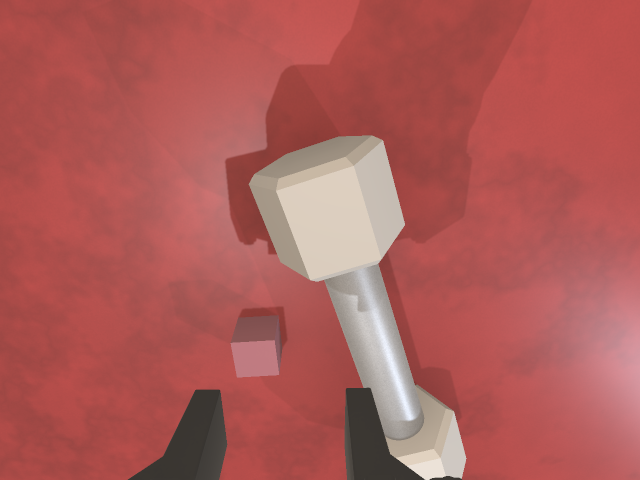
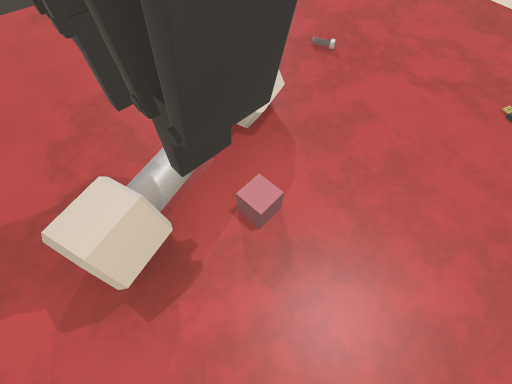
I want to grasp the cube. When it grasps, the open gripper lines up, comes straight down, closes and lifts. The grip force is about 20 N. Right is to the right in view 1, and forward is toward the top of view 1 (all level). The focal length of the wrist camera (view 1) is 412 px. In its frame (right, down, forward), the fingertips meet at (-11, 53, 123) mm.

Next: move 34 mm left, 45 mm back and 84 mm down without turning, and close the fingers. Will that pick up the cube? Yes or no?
No

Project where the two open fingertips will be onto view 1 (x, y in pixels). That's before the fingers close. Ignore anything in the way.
(200, 355) and (268, 355)

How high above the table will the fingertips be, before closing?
3 mm
